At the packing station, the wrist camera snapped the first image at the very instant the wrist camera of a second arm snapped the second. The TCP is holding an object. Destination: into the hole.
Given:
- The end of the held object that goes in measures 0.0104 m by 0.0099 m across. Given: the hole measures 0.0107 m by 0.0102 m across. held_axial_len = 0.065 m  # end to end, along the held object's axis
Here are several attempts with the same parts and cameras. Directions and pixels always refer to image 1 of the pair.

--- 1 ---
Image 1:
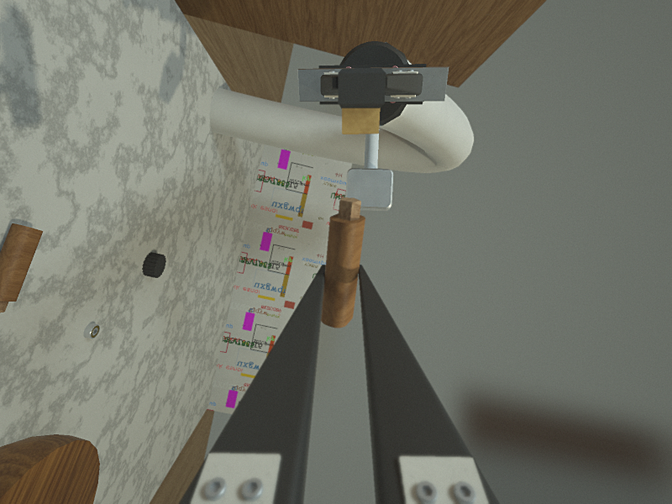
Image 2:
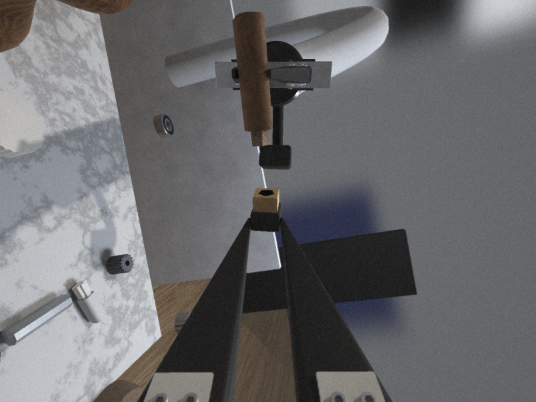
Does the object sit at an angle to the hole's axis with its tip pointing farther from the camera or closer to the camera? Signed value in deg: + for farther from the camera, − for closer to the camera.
+5
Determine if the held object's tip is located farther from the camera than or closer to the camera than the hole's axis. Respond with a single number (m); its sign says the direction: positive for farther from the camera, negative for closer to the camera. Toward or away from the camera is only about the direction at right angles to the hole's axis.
-0.0009
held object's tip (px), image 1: (349, 199)
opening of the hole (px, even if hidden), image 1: (359, 132)
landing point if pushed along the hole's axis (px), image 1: (350, 132)

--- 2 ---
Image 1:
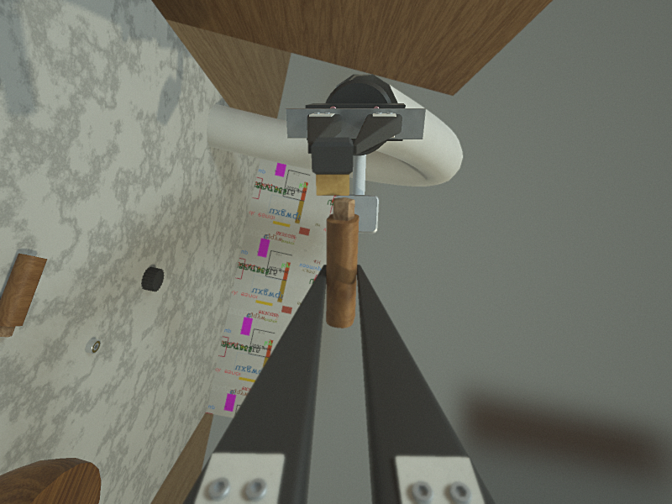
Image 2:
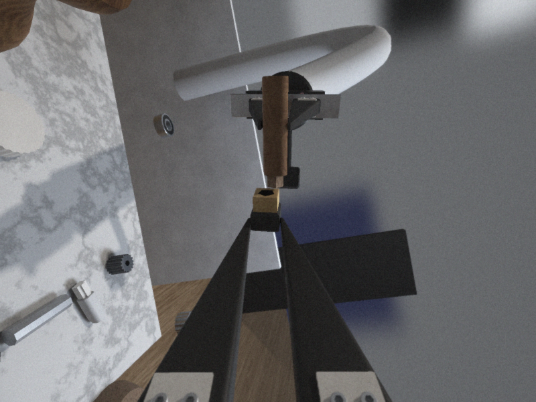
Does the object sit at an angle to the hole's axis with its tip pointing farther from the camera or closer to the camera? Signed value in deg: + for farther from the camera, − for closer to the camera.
+5
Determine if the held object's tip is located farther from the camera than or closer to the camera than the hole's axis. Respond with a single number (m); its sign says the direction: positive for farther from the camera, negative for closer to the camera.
-0.0068
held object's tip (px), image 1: (343, 199)
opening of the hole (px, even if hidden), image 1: (333, 191)
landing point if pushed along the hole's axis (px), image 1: (343, 195)

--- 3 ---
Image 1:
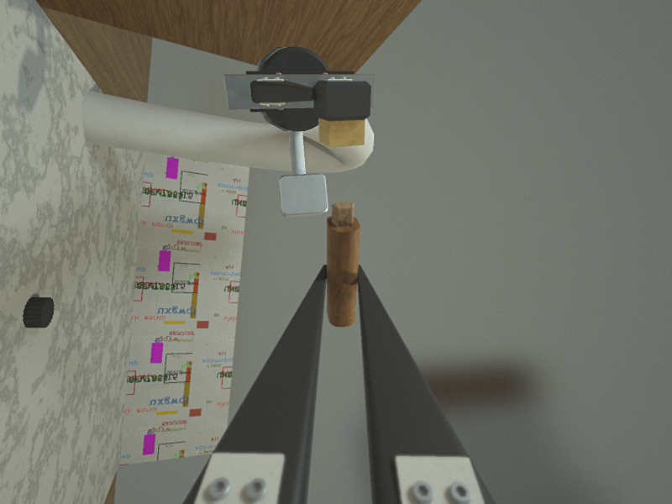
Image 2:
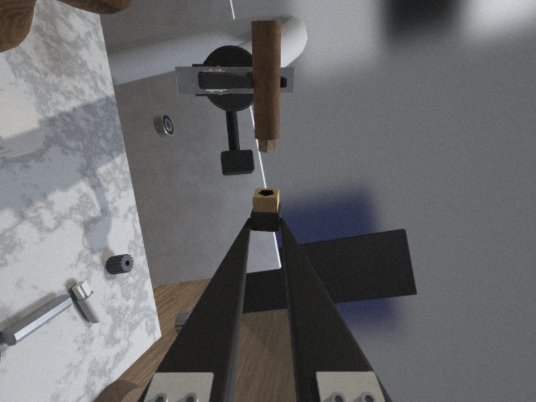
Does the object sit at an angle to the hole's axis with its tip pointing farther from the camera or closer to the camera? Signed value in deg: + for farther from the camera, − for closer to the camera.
-3
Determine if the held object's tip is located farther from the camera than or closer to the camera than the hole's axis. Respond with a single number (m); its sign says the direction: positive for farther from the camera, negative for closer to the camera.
-0.0032
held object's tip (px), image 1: (343, 204)
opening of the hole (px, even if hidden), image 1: (341, 143)
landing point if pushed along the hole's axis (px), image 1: (343, 144)
